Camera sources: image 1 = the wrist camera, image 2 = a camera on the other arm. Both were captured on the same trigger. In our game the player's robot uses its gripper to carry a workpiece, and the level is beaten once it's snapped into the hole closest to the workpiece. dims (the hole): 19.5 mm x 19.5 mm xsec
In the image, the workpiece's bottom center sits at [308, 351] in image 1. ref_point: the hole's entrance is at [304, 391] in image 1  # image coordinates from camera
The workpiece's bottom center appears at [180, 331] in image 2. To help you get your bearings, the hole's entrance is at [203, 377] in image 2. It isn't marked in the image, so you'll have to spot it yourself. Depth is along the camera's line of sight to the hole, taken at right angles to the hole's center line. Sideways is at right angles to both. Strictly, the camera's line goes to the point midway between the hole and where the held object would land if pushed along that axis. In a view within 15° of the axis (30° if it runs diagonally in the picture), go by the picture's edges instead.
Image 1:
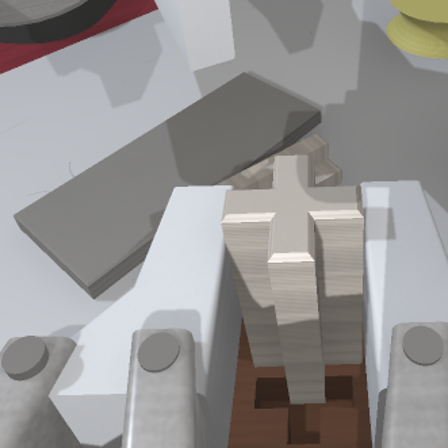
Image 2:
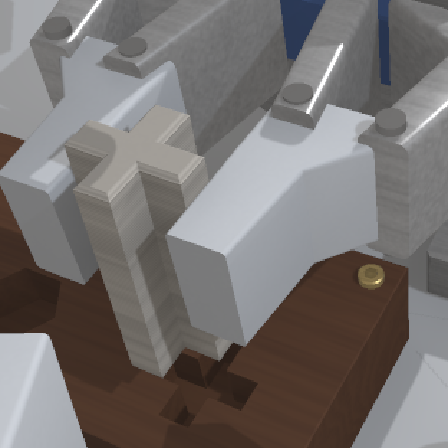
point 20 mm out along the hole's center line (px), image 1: [299, 337]
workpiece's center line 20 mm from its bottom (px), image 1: [301, 289]
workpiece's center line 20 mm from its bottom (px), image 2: [160, 252]
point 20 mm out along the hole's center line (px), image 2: [182, 309]
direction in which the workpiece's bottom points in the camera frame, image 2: [0.01, 0.69, 0.72]
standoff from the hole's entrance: 14 mm
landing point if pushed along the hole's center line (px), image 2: [195, 377]
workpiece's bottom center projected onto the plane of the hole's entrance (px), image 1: [310, 388]
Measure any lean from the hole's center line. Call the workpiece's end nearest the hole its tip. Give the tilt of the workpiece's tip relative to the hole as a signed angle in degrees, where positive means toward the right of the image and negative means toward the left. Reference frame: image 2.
-2°
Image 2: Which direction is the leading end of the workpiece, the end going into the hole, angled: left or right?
left
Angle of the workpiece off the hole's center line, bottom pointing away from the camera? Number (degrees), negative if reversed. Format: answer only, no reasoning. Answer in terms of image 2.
0
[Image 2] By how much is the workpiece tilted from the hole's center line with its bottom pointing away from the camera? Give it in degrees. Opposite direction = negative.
0
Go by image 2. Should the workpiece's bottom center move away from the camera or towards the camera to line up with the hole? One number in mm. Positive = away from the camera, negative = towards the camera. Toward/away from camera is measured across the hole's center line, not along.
-1
